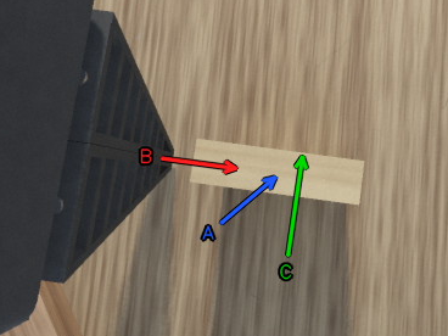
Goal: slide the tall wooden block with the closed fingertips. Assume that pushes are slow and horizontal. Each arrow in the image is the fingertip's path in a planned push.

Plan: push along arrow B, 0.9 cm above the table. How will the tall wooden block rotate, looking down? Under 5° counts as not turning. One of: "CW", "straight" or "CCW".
straight
